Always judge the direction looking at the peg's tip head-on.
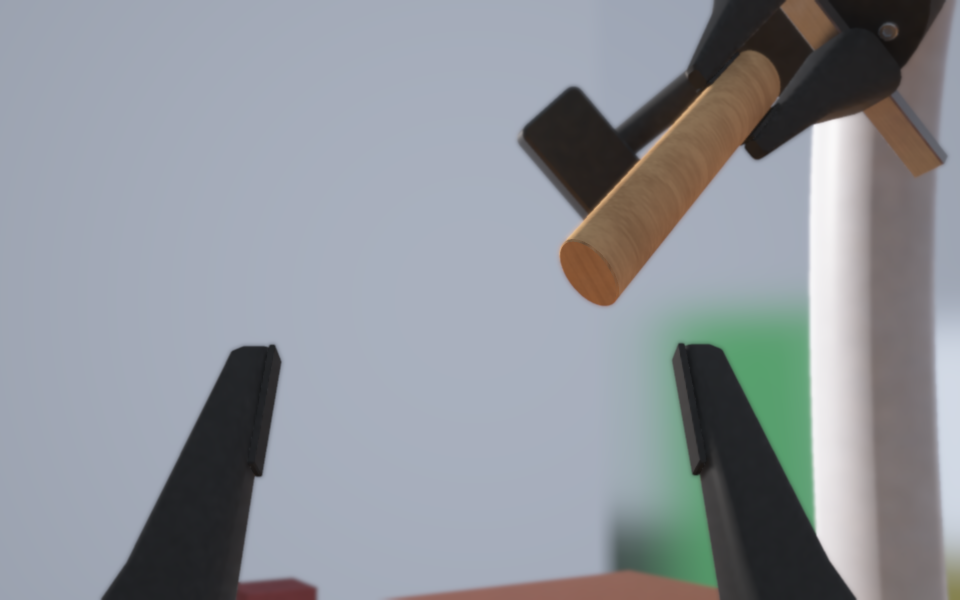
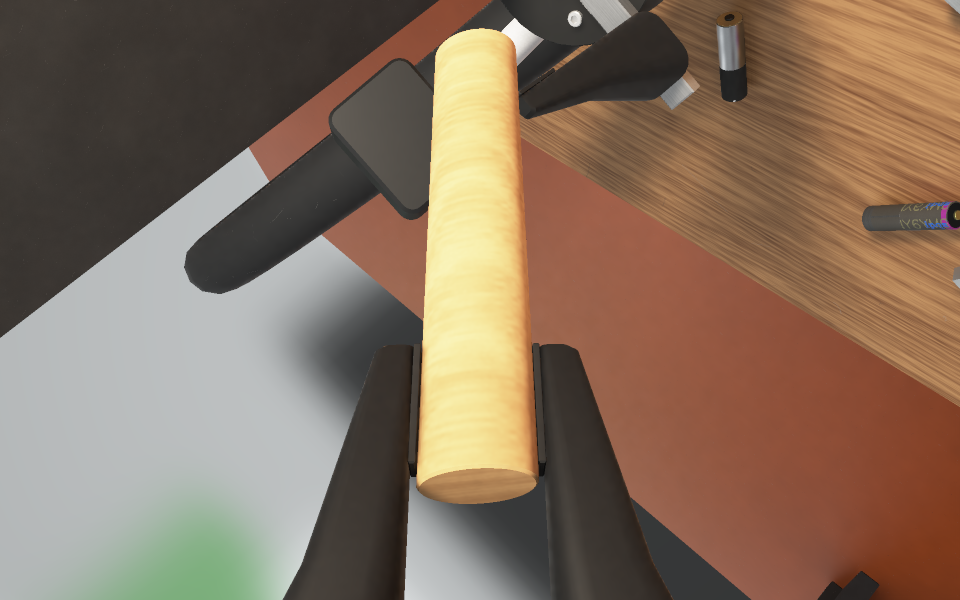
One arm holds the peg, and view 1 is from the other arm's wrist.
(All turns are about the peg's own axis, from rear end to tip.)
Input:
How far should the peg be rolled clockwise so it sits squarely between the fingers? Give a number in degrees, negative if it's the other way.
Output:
-15.0
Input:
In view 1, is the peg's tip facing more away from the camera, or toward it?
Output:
toward
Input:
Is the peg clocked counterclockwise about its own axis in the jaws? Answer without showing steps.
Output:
no
